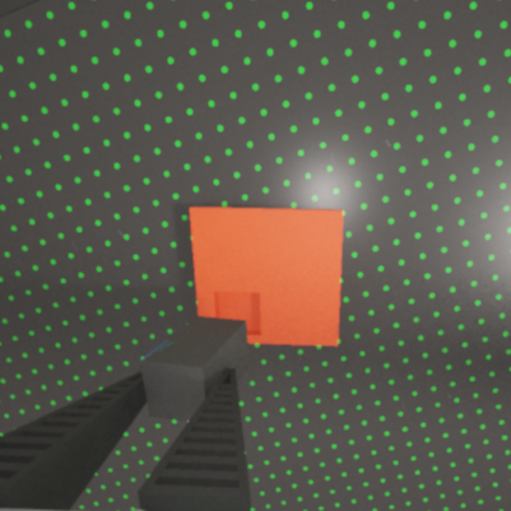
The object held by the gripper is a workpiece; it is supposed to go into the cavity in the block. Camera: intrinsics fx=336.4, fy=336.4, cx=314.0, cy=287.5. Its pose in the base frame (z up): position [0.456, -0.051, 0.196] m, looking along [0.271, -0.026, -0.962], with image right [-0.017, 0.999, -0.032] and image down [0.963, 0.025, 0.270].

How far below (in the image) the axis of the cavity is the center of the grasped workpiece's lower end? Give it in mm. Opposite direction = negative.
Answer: 3.9
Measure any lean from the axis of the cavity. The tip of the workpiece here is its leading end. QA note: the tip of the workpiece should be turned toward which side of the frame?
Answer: Left
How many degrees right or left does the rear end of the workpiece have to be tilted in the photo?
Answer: 9° right.
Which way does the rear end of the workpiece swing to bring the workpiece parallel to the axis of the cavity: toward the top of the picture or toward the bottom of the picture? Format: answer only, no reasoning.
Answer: up
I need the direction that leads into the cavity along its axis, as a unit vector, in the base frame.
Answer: [0.00, 0.00, -1.00]
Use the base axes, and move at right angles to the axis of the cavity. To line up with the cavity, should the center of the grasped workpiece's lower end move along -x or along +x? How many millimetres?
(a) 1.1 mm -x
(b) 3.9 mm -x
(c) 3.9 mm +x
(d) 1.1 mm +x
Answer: b
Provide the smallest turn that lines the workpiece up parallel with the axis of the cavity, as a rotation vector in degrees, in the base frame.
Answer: [-9, -3, 0]
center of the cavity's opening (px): (237, 313)
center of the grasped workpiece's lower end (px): (224, 341)
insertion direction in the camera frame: [0.03, -0.27, 0.96]
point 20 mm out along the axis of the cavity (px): (228, 327)
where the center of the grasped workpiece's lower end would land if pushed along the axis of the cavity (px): (238, 320)
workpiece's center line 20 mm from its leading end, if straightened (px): (210, 360)
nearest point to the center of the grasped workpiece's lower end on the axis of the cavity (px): (223, 333)
